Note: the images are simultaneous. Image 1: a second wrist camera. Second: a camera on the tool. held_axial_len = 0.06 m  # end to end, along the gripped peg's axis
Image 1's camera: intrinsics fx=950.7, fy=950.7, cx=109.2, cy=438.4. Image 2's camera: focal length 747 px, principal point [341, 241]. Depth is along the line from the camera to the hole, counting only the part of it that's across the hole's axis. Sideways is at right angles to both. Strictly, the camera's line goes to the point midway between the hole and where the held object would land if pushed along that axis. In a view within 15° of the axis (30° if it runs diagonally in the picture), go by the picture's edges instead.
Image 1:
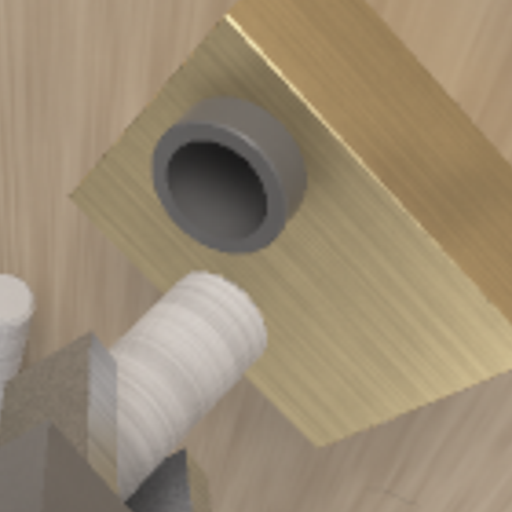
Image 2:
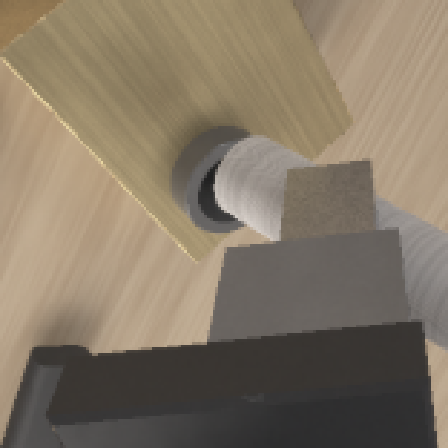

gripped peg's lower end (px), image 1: [227, 311]
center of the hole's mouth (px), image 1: [215, 191]
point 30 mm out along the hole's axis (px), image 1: [114, 308]
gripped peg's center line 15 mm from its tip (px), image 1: [166, 373]
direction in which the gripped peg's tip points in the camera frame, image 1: [0.65, -0.66, 0.37]
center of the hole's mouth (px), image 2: [233, 188]
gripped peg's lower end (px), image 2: [243, 172]
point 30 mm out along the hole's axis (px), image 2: [307, 256]
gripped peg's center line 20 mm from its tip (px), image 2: [312, 212]
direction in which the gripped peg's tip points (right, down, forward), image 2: [-0.72, -0.43, 0.55]
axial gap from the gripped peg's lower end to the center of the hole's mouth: 13.8 mm
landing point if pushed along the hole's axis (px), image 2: [211, 144]
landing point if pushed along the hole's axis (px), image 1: [267, 258]
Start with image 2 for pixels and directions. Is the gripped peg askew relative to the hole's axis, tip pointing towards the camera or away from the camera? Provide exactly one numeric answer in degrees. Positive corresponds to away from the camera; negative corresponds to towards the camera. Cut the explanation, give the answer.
-5.4
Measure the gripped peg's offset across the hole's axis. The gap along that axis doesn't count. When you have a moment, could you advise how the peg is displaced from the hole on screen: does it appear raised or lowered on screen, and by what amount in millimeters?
Raised, 3.8 mm
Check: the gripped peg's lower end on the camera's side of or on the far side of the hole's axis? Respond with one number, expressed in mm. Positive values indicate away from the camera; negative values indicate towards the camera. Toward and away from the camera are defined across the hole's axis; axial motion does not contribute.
-13.2
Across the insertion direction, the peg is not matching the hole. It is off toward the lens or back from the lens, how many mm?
Toward the lens, 13.2 mm.
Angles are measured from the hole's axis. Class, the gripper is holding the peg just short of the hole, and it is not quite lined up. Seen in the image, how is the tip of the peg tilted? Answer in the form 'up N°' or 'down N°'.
down 8.6°
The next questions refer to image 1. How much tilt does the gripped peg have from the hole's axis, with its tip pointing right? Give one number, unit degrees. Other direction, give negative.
+5.4
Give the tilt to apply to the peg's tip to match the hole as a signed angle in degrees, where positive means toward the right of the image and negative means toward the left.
-5.4°
